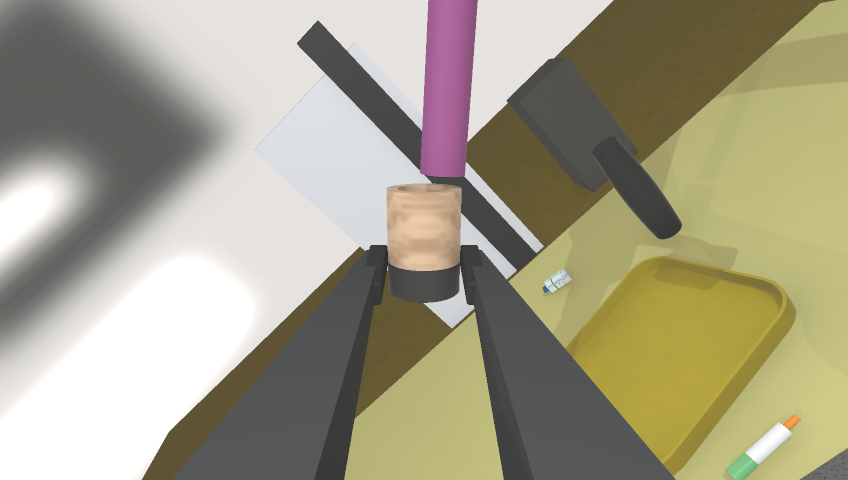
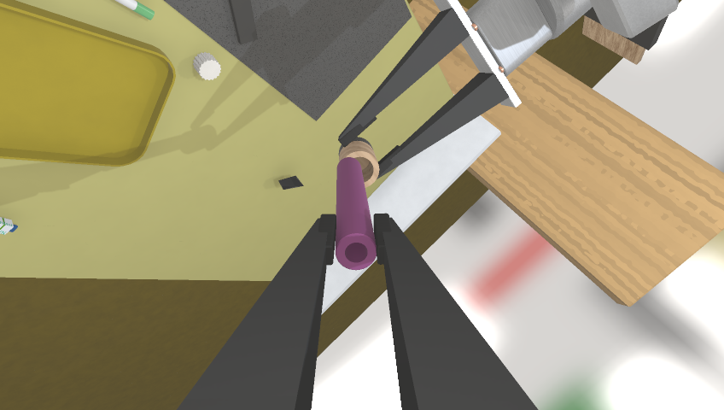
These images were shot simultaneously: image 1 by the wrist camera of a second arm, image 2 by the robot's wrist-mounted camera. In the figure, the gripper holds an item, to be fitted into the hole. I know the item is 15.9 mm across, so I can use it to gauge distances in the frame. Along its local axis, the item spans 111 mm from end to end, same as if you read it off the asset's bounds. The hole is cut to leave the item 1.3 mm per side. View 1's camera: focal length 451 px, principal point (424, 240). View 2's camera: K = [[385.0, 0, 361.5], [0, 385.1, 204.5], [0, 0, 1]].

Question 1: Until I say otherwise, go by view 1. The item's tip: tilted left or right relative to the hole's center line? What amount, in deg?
Left, 3°
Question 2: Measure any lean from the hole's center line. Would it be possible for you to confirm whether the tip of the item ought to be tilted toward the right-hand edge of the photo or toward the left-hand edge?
It ought to be tilted toward the right-hand edge.
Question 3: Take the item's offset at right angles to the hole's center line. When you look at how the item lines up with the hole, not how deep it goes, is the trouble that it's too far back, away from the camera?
Yes
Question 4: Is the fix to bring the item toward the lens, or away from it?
Toward the lens, 4.1 mm.
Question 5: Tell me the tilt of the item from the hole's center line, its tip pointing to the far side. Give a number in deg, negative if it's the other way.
1
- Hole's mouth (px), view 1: (424, 188)
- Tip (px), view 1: (442, 174)
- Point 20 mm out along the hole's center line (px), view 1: (424, 129)
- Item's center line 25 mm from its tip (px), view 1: (447, 100)
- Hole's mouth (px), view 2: (359, 170)
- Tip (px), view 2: (349, 169)
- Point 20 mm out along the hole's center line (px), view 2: (362, 181)
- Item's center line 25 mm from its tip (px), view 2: (350, 181)
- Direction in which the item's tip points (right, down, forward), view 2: [-0.06, -0.37, 0.93]
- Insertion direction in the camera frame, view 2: [-0.08, -0.41, 0.91]
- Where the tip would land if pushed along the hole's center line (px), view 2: (348, 166)
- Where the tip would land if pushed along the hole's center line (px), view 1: (442, 186)
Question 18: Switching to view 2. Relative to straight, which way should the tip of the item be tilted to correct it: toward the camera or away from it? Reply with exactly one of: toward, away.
toward
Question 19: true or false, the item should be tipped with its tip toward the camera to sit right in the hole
true
